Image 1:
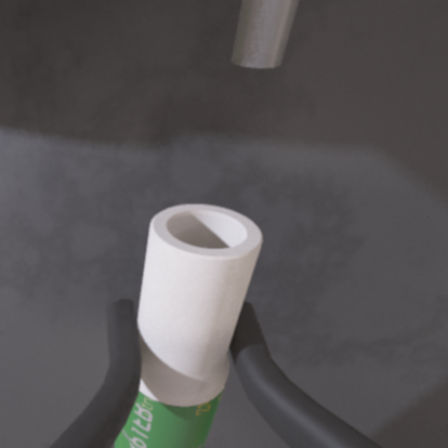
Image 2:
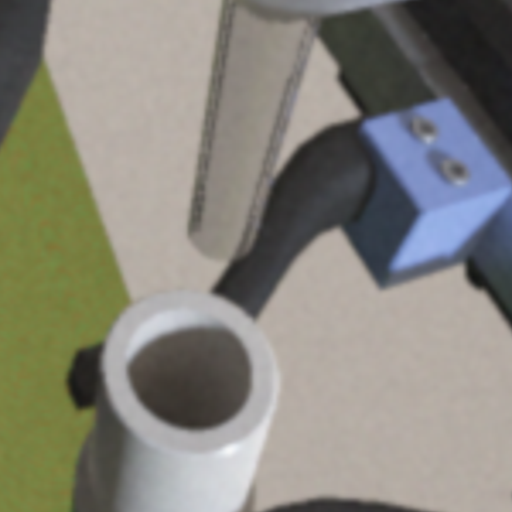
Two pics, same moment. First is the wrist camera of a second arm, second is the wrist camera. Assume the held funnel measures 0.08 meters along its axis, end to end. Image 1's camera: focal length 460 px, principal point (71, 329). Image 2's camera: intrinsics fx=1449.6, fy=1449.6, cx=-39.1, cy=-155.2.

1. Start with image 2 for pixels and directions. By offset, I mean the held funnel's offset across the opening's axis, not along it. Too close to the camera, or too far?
Too far.

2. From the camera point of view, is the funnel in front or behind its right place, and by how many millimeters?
Behind, 2.0 mm
